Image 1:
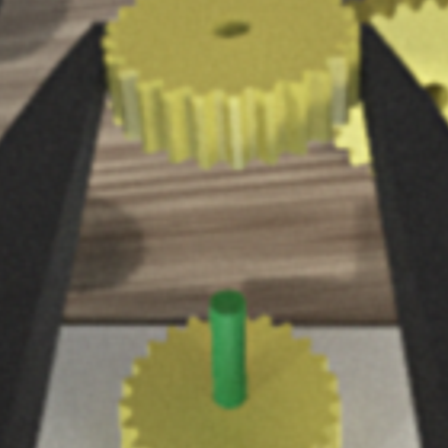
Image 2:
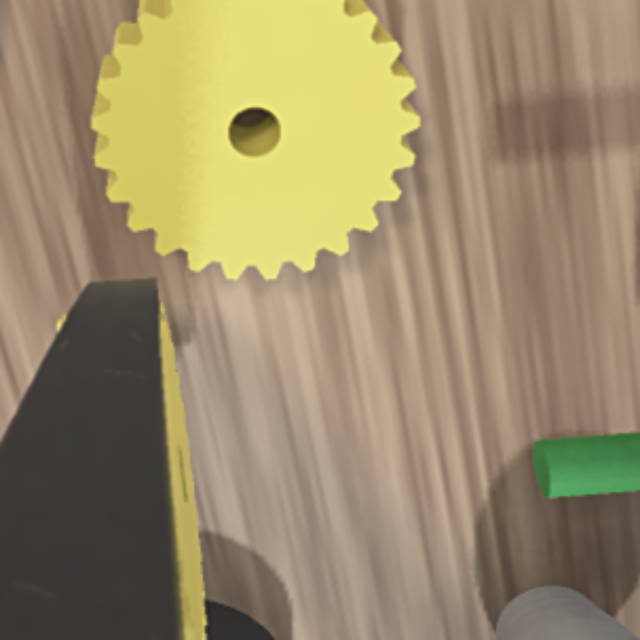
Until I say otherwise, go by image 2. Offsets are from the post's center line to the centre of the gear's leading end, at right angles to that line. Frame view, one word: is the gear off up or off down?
up

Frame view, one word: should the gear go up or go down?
down

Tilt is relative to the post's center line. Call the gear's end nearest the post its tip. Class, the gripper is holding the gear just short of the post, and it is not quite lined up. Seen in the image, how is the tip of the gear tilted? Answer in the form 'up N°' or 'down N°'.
up 2°
